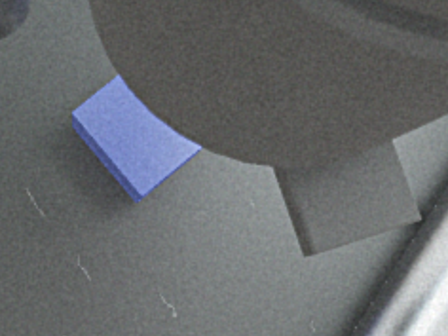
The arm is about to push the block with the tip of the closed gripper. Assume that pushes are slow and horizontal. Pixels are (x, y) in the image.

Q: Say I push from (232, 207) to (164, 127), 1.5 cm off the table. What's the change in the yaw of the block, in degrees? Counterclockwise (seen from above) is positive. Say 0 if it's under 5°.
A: 21
